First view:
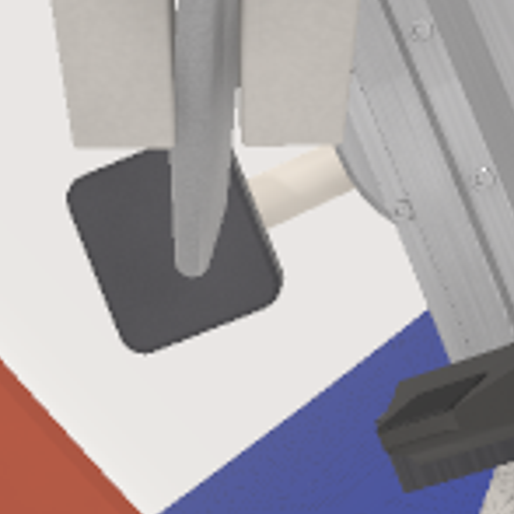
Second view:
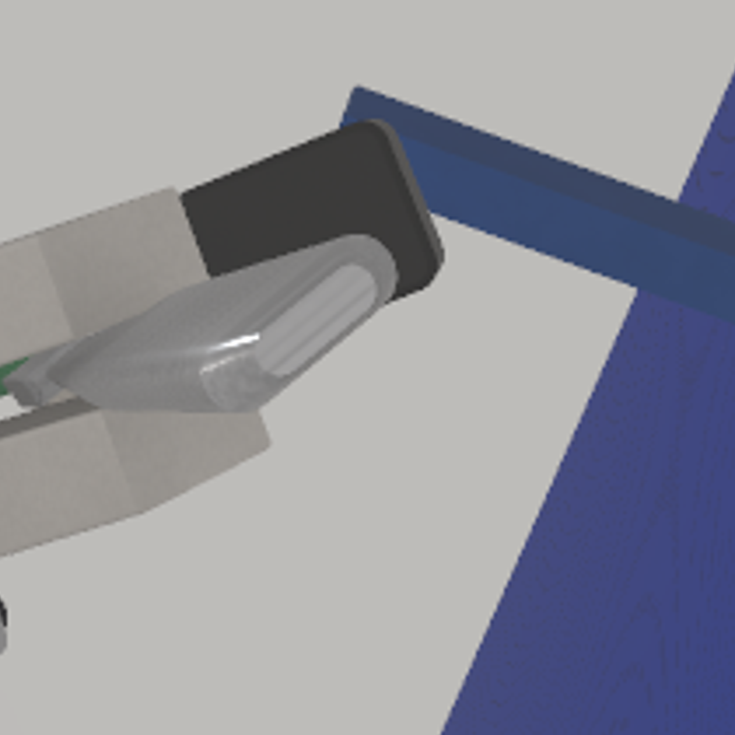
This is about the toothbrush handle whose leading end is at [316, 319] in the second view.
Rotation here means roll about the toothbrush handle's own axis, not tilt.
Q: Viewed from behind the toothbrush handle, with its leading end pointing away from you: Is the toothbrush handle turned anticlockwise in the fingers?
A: No

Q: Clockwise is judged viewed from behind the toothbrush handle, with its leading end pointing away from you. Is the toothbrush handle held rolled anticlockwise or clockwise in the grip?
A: Clockwise

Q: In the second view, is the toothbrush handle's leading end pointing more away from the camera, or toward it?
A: Toward
